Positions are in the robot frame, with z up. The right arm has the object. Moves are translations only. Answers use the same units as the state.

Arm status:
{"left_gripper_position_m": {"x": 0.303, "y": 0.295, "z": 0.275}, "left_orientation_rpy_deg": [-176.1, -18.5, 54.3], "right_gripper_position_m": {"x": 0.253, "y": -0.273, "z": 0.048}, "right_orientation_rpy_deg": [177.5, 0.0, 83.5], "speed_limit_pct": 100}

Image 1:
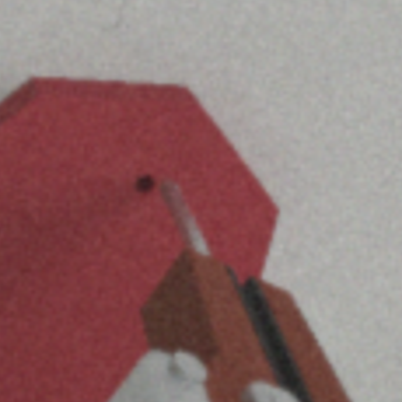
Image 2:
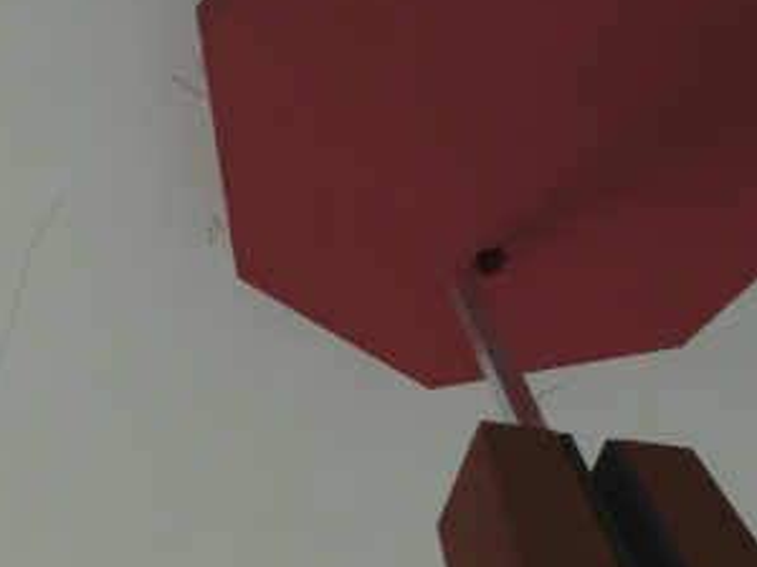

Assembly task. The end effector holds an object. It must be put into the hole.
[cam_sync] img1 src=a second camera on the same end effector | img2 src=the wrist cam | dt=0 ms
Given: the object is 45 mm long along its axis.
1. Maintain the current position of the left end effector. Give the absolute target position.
{"x": 0.303, "y": 0.295, "z": 0.275}
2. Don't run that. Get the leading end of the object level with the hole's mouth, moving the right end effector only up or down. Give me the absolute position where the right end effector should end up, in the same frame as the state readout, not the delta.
{"x": 0.253, "y": -0.273, "z": 0.045}
